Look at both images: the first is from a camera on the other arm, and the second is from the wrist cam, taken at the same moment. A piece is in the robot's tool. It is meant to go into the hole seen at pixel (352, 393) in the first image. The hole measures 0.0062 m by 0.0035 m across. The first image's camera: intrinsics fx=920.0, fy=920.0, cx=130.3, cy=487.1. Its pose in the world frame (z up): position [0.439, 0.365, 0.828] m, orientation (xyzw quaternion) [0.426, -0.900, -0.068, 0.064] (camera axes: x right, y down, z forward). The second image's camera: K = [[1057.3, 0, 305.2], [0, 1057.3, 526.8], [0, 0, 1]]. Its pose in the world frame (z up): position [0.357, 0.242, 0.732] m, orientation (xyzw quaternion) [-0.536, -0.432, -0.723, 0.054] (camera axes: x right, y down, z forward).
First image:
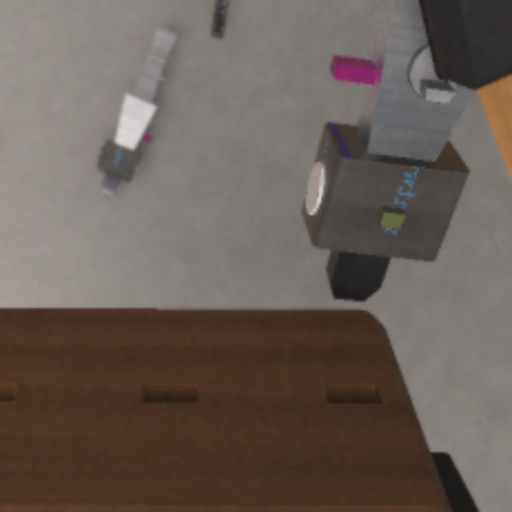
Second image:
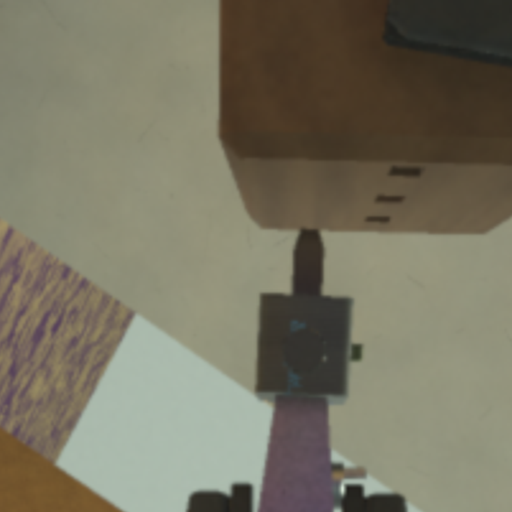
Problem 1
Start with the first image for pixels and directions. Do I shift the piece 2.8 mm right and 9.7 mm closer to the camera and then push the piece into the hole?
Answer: Not yet. Swing the piece's tail end 6 degrees left and 3 degrees closer to the camera, pivoting on its leading end. Then make that move, and push it straight in.
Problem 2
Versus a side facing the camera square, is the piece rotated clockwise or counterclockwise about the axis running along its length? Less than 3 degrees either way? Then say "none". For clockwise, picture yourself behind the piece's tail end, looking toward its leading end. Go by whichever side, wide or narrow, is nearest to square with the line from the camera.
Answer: counterclockwise
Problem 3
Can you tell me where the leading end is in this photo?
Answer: (347, 296)
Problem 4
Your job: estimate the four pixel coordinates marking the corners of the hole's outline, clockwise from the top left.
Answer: (322, 384), (376, 384), (382, 403), (327, 403)
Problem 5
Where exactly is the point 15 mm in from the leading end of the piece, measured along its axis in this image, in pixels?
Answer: (387, 171)
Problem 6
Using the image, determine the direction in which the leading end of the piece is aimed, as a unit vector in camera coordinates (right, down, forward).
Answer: [-0.13, 0.74, 0.66]
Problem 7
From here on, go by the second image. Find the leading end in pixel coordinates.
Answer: (309, 232)
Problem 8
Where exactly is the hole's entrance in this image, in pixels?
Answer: (406, 171)
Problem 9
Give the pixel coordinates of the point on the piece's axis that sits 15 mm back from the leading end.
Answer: (302, 374)
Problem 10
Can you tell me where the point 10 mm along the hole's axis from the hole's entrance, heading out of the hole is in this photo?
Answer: (402, 268)
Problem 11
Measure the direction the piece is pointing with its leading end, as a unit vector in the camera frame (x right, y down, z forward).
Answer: [0.05, -1.00, -0.05]
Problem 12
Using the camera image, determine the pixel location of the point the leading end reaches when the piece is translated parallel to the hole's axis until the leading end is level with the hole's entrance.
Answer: (311, 168)
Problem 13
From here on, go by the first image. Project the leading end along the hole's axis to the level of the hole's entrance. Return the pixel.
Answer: (338, 342)
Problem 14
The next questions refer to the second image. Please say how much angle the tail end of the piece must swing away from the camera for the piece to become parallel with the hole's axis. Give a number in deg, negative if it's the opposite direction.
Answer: 7
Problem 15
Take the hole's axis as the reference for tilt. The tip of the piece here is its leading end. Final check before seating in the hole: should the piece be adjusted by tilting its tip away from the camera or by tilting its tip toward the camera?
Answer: It should be adjusted by tilting its tip 7° toward the camera.
